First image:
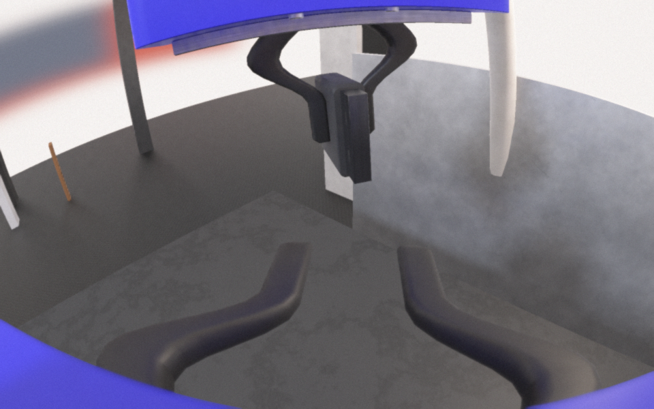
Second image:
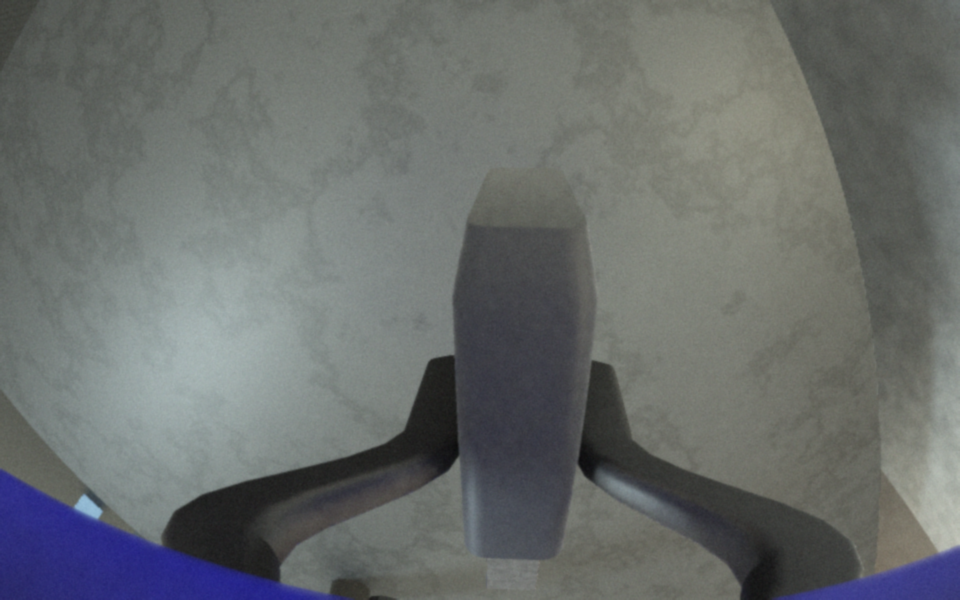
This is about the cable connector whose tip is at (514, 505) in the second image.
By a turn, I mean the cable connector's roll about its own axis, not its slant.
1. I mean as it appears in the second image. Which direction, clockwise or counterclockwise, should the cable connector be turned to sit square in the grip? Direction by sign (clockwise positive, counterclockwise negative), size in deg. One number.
1
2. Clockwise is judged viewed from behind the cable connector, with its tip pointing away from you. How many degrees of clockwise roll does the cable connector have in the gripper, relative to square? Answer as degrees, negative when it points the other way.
-1
